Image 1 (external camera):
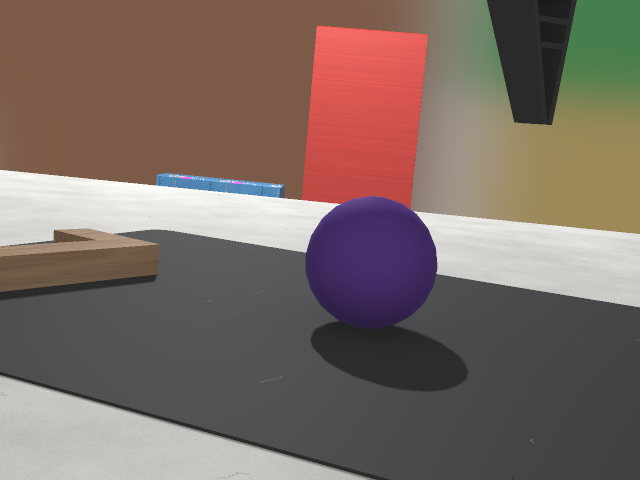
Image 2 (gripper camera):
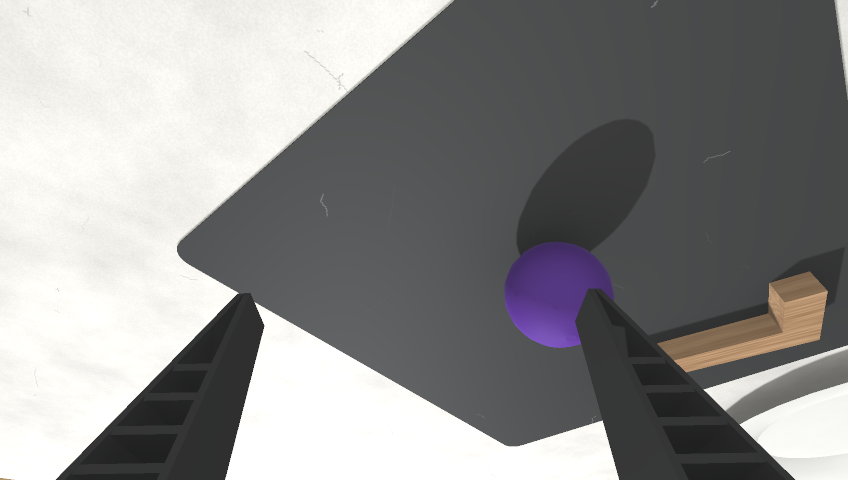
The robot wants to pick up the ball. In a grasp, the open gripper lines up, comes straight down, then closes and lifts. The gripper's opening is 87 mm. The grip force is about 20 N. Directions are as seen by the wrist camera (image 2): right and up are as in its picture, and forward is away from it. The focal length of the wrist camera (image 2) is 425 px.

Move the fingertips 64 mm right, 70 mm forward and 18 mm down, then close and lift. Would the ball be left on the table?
Yes.

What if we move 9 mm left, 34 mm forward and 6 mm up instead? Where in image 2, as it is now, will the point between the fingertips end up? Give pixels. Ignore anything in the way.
[394, 275]

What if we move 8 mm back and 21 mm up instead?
[419, 231]

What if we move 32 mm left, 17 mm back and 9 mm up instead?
[279, 282]
